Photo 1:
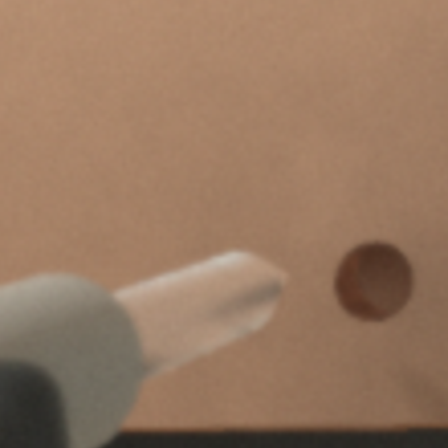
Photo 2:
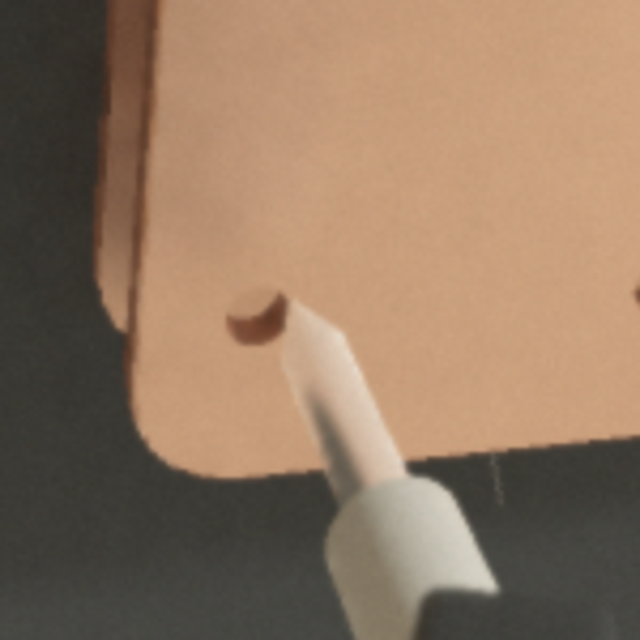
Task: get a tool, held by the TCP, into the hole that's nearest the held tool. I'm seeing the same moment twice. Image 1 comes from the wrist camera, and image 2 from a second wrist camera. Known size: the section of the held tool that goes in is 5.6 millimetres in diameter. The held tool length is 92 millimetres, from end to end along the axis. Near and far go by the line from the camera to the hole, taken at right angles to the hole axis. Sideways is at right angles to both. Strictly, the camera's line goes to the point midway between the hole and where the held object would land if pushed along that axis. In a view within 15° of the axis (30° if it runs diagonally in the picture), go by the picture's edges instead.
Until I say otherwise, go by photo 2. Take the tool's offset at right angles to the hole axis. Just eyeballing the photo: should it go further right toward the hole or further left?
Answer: It should go further left.
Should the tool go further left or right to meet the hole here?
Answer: left
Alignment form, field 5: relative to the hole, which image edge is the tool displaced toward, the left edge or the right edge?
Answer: Right edge
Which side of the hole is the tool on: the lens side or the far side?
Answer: the lens side
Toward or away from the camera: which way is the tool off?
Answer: Toward the camera
